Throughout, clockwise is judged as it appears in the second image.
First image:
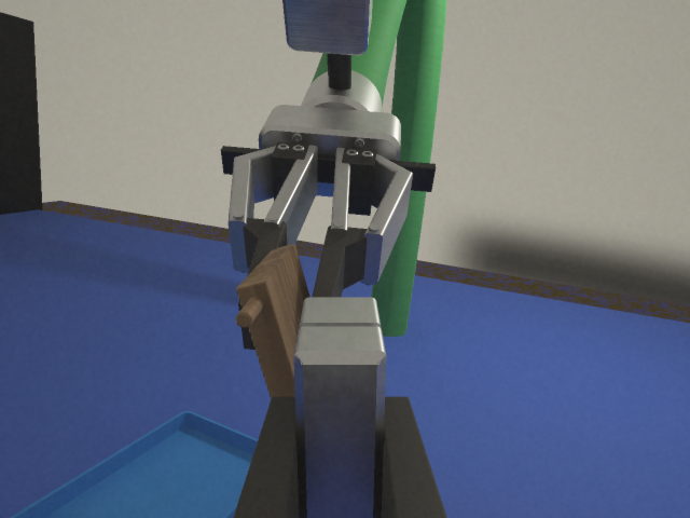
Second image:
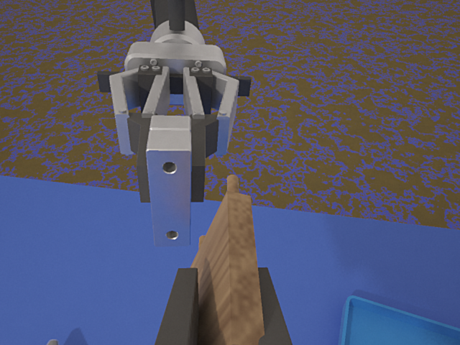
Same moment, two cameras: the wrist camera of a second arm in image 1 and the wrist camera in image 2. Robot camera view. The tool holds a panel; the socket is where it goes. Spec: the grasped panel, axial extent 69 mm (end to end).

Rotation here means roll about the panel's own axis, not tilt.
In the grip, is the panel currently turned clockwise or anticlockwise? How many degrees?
19 degrees clockwise

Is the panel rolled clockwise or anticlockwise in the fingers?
clockwise
